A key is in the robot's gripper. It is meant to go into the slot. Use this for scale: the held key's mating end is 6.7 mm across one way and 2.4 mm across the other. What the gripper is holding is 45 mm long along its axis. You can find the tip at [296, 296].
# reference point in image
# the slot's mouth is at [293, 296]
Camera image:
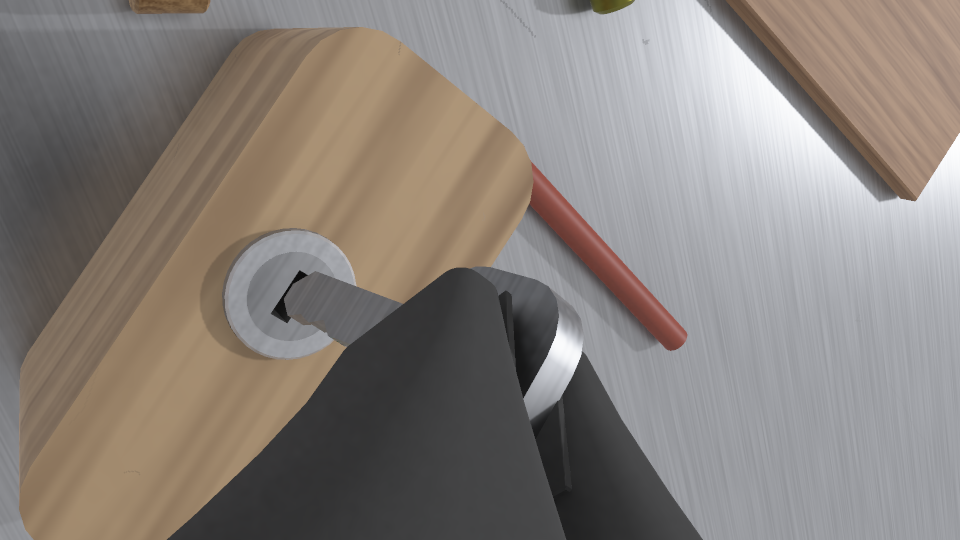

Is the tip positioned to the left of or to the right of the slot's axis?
Left
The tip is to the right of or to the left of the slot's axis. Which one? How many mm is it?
Left, 4.5 mm
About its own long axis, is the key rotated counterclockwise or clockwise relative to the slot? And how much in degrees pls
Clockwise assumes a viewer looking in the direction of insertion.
Clockwise, 2.1°
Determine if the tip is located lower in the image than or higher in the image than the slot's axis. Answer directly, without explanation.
Higher
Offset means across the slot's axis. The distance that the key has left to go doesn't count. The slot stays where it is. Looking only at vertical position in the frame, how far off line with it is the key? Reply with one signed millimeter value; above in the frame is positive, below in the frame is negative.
+5.7 mm
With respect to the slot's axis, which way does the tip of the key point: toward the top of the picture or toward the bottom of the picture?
Down
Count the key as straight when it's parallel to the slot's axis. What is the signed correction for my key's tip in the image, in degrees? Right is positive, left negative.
9.7°
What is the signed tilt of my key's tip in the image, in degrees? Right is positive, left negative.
-9.7°
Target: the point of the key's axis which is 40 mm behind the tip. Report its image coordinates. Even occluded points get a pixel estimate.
[503, 387]
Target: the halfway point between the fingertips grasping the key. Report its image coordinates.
[465, 353]
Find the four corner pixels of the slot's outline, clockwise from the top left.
[299, 269], [315, 279], [287, 323], [270, 313]
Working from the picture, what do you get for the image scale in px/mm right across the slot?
7.2
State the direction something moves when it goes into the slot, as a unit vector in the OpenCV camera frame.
[-0.43, -0.22, 0.87]
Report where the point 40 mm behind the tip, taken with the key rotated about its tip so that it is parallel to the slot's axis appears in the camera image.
[429, 423]
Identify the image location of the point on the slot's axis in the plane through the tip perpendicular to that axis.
[335, 337]
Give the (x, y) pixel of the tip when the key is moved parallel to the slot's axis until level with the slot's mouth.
[258, 260]
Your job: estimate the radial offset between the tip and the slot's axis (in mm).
7.2 mm
